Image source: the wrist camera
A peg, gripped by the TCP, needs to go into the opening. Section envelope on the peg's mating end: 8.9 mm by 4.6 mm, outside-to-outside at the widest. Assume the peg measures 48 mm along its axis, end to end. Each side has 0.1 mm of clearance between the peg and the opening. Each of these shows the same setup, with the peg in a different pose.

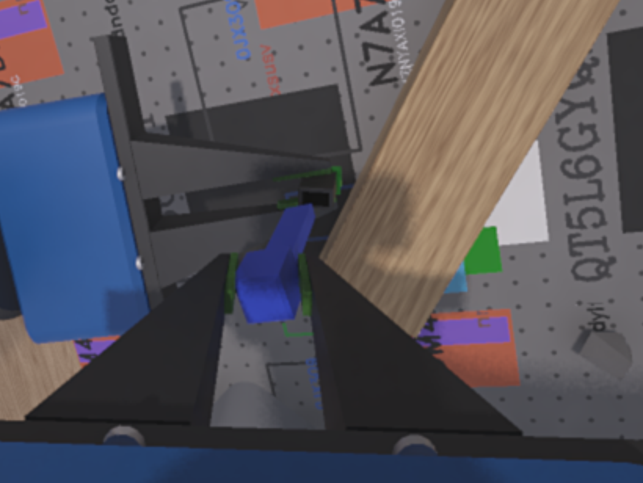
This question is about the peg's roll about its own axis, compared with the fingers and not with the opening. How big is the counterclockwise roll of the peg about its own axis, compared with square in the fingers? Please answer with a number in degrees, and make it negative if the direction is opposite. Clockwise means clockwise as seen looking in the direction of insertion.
18.8
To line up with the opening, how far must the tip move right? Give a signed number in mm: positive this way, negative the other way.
3.3
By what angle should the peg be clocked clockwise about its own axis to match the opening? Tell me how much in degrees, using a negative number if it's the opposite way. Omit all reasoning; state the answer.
17.0
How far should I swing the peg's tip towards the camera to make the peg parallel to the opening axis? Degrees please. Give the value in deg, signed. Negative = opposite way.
-9.0
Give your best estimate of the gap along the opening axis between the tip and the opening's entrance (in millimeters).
3.5

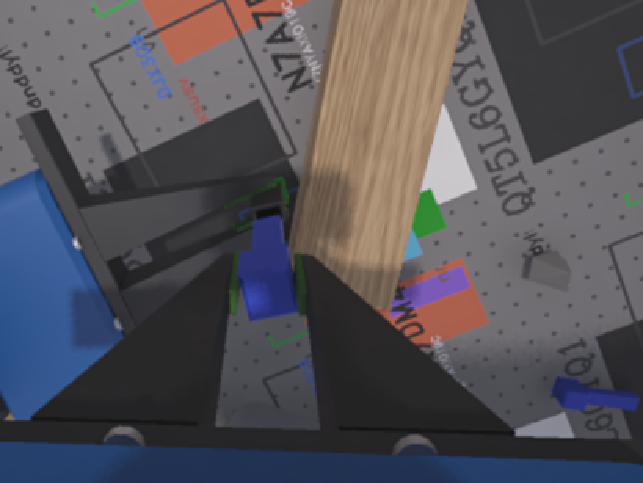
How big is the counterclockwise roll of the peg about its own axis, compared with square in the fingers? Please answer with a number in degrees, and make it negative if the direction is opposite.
13.5
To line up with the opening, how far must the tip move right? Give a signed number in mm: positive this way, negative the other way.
0.0
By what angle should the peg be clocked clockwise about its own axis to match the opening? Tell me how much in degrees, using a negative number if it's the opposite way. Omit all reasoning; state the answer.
0.0
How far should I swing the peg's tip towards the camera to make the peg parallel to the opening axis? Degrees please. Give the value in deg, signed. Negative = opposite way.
0.0
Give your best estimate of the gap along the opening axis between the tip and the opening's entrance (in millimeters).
9.7

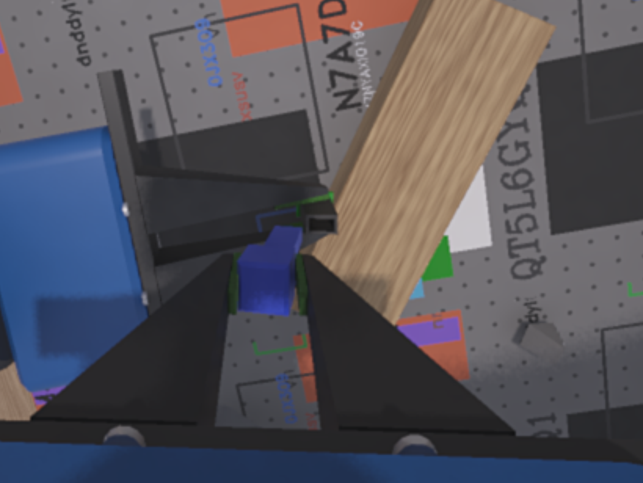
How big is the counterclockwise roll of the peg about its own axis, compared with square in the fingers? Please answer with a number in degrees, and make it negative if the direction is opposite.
-0.3
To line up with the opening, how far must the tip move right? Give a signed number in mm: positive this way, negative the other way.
11.7
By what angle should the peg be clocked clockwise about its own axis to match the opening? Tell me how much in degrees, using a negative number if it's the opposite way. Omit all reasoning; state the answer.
0.0
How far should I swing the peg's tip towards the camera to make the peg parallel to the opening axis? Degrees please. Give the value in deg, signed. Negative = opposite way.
5.7
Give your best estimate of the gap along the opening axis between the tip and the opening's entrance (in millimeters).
10.9

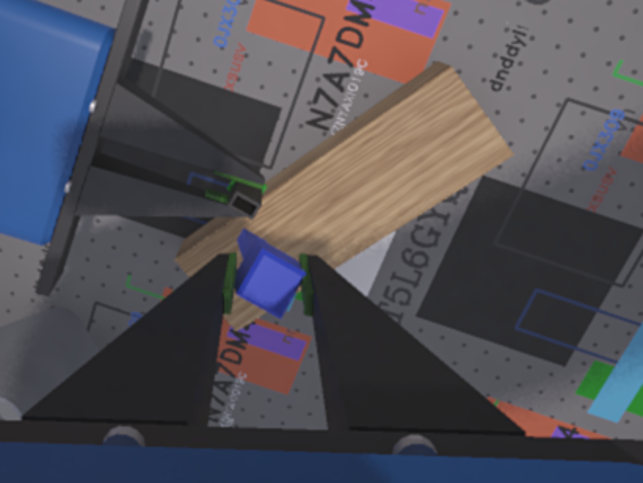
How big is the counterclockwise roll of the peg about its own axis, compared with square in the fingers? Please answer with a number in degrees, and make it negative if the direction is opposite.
-30.1
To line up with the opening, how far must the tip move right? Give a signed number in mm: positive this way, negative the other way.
-4.0
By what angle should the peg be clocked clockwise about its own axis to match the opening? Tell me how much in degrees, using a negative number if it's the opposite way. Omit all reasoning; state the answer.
-0.8
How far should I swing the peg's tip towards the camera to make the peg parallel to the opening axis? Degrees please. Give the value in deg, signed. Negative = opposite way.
10.4
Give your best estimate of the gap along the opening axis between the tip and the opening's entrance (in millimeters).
28.5

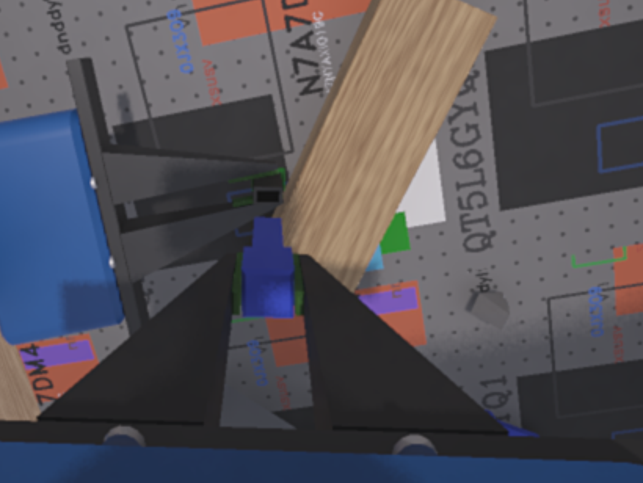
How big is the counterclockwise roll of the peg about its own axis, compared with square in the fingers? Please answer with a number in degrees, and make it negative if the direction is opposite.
0.0
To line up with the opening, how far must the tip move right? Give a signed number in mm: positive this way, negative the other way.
0.0
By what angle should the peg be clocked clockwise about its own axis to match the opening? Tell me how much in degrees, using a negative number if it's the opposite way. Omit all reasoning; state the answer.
0.0
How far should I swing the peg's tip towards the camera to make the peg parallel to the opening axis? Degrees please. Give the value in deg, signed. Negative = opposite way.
0.0
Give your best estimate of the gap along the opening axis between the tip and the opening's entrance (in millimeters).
31.5
